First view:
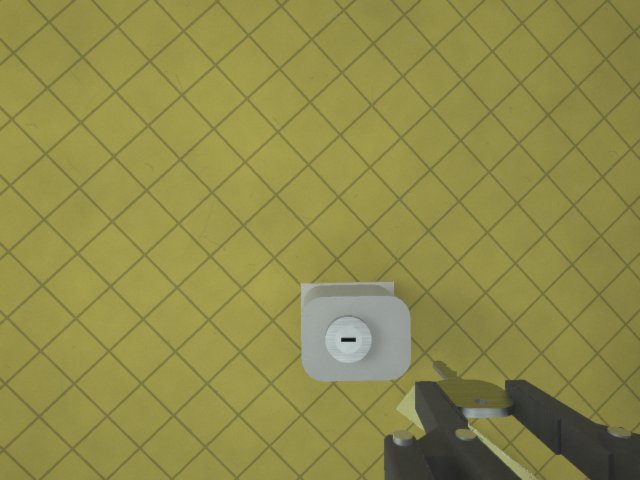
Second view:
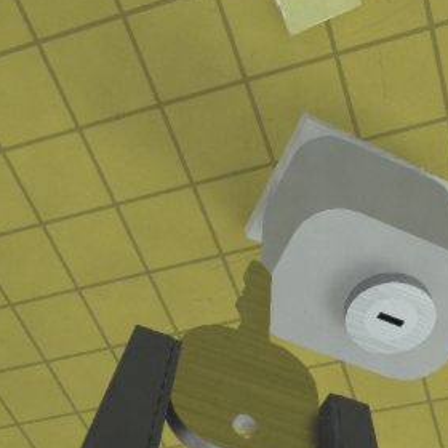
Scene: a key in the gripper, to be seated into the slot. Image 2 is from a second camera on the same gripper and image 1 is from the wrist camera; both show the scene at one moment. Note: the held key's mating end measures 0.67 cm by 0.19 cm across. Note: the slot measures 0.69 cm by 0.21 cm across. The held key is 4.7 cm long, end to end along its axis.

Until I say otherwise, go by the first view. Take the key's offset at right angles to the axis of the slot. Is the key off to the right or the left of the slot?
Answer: It's off to the right.
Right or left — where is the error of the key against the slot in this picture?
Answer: Right
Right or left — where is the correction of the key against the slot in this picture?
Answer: Left
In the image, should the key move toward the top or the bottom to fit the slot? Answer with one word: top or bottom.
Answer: top
